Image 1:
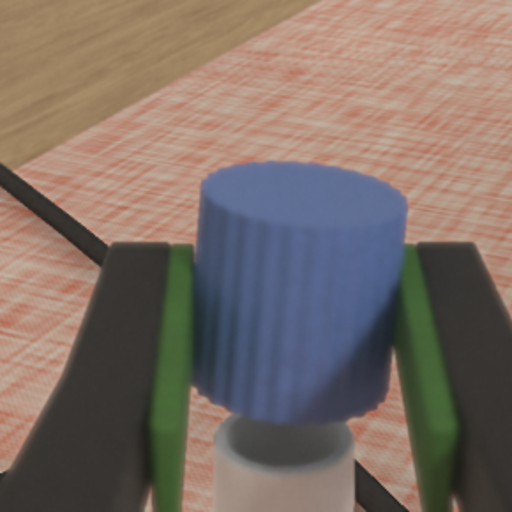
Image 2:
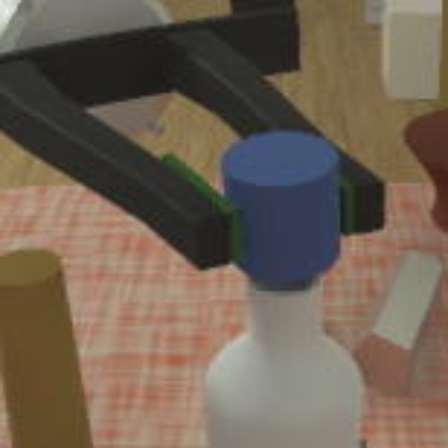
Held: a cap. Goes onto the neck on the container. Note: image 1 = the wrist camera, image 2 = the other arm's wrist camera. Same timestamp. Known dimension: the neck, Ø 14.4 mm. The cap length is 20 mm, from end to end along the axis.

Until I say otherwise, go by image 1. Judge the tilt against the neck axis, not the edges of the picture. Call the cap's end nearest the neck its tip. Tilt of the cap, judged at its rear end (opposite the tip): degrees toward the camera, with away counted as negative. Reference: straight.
-3°
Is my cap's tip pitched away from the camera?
No.
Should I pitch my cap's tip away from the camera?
Yes.
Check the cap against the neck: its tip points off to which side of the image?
Left
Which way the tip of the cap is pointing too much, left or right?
It points too much to the left.
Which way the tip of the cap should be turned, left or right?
It should be turned to the right.
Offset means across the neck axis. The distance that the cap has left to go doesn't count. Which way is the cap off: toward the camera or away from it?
Away from the camera, 1 mm.
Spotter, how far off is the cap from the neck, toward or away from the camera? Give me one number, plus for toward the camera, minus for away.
-1 mm
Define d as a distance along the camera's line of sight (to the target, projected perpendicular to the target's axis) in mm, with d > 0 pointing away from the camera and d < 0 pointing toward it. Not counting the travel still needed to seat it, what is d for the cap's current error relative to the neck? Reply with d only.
1
